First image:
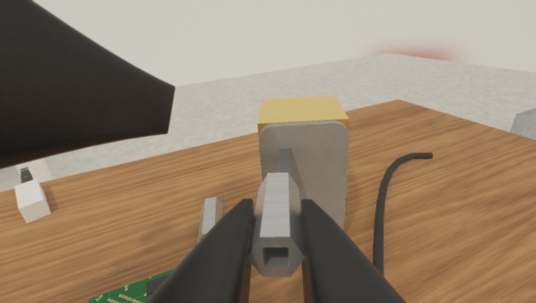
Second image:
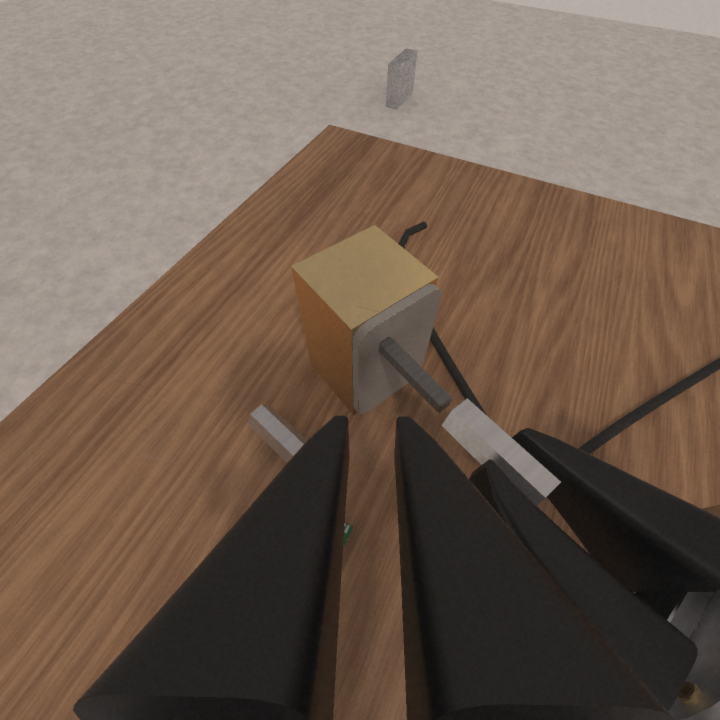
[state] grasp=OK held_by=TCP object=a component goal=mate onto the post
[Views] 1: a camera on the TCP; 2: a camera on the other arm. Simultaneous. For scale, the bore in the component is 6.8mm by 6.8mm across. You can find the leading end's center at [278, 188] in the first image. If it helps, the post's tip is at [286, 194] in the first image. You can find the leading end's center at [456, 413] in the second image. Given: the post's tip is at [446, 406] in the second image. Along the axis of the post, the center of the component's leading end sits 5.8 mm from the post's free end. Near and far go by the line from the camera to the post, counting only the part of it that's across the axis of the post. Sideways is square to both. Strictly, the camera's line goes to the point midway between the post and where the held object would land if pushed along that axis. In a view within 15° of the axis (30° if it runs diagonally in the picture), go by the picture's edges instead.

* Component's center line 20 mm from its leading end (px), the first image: [277, 217]
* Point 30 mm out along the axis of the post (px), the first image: [287, 247]
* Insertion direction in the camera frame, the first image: [0.03, -0.46, 0.89]
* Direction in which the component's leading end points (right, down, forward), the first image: [0.04, -0.38, 0.93]
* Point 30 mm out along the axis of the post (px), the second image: [505, 466]
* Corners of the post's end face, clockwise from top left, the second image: [442, 407], [452, 399], [449, 405], [440, 413]
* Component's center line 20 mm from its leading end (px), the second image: [499, 453]
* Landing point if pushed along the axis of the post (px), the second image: [444, 401]
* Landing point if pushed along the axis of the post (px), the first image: [278, 180]

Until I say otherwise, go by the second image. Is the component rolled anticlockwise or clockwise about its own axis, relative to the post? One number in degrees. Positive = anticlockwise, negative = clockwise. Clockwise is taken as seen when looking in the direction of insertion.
-1

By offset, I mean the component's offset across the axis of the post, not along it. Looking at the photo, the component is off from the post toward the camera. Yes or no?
Yes

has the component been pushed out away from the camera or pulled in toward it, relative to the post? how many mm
pulled in toward the camera, 7.8 mm

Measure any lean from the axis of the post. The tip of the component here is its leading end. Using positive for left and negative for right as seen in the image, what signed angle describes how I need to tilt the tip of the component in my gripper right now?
-2°

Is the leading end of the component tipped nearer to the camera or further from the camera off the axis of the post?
Further

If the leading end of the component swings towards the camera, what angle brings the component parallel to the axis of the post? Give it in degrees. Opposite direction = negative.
+5

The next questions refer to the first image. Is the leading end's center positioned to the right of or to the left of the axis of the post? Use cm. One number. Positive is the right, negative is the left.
-0.30

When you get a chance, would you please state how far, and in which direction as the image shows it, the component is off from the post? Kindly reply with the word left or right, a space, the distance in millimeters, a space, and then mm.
left 3.0 mm

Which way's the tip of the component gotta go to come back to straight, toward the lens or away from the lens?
Toward
